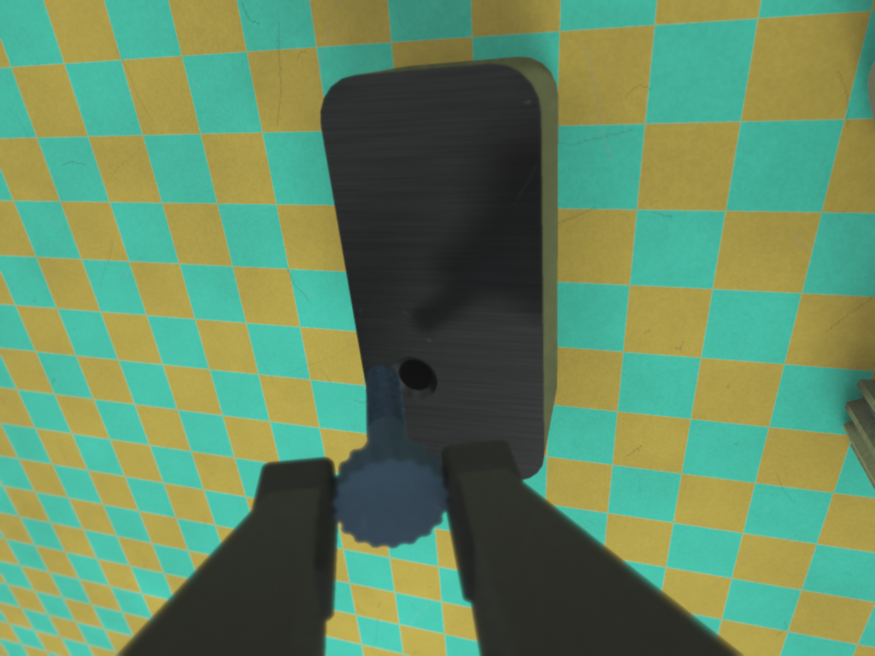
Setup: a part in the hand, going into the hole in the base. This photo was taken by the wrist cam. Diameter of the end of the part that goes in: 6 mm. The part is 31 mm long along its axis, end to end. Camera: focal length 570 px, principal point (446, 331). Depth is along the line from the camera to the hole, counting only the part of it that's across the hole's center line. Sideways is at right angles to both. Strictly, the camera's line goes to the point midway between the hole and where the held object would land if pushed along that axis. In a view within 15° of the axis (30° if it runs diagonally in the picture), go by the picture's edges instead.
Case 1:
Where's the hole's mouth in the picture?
(413, 378)
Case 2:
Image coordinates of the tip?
(382, 379)
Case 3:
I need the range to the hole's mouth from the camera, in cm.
11.1 cm
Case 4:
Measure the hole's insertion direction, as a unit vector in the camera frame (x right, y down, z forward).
[0.26, -0.45, 0.85]
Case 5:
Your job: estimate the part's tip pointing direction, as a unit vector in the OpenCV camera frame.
[-0.14, -0.43, 0.89]
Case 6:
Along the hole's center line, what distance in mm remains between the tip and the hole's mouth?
11.6 mm
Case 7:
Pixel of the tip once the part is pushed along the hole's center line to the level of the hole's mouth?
(404, 347)
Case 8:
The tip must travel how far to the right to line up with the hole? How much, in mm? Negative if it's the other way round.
+4.7
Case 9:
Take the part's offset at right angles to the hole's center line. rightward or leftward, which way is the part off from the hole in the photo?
leftward
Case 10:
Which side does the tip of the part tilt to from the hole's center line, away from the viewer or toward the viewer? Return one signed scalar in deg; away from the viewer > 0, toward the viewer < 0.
+14
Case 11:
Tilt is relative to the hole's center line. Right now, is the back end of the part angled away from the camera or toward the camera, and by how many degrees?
Toward the camera, 14 degrees
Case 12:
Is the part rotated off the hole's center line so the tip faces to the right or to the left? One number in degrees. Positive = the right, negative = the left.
-19
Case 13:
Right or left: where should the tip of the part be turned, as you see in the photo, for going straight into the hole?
right
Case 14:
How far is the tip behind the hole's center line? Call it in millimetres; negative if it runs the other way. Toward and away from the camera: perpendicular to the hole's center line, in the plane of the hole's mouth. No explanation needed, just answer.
-5.1
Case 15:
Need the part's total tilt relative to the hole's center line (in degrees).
23
